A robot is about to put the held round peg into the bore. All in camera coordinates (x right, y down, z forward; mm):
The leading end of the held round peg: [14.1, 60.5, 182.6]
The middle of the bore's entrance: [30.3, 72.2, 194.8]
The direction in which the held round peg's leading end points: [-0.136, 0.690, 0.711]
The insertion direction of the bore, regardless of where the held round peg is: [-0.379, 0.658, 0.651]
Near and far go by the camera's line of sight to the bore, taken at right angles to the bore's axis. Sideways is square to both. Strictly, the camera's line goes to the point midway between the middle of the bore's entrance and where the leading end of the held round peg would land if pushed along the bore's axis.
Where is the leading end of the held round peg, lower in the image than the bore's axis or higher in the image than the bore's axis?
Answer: higher

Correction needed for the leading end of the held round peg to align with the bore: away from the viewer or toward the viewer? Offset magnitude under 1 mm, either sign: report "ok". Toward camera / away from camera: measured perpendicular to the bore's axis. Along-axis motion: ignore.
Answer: away

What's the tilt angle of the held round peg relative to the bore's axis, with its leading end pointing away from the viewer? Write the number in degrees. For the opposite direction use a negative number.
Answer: 11

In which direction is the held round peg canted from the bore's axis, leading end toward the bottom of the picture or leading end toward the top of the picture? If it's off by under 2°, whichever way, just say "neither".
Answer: down
